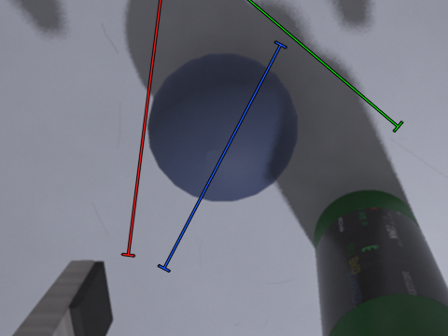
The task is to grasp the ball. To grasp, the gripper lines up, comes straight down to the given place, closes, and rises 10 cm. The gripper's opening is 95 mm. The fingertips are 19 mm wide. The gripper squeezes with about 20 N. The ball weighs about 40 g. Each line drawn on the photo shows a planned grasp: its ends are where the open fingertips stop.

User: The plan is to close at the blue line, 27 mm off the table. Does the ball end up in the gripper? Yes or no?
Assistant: Yes
